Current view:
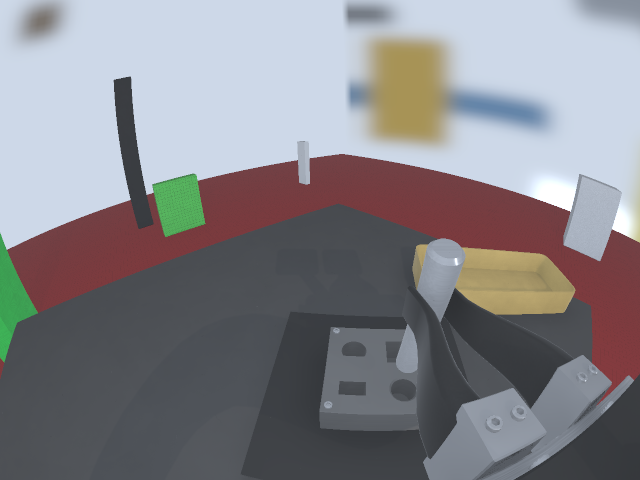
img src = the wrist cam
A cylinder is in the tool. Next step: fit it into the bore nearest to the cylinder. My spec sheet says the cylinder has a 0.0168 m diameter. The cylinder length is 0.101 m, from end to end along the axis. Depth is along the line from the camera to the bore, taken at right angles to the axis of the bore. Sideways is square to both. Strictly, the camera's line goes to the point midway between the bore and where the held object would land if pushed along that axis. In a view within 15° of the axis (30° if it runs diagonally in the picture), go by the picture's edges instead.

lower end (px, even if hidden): (407, 363)
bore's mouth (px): (404, 388)
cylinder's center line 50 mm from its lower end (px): (423, 322)
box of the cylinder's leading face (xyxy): [398, 355, 416, 371]
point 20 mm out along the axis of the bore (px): (410, 374)
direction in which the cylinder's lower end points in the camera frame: [0.09, 0.79, 0.61]
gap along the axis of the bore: 23.9 mm
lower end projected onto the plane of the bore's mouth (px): (400, 381)

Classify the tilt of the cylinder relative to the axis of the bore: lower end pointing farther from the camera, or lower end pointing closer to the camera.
farther

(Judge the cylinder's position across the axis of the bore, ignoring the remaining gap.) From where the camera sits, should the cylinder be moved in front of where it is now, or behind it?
in front

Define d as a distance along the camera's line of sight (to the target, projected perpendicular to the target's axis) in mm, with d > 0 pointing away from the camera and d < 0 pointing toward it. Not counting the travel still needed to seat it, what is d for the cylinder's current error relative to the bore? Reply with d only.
5.0
